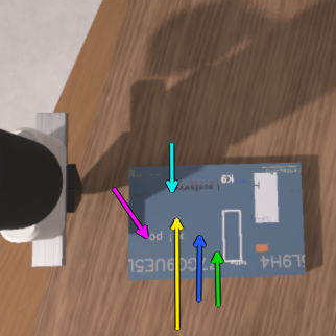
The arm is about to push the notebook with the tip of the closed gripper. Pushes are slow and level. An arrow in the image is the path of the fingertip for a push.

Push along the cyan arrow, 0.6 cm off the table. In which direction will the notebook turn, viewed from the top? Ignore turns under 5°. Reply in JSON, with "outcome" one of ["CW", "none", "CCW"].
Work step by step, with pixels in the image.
The push goes from (171, 144) to (172, 190).
In the image, it goes mostly down.
The center of mass is at (216, 220).
The push's line passes left of the center of mass.
Pushing down, left of the center of mass, turns it counterclockwise.
Answer: {"outcome": "CCW"}
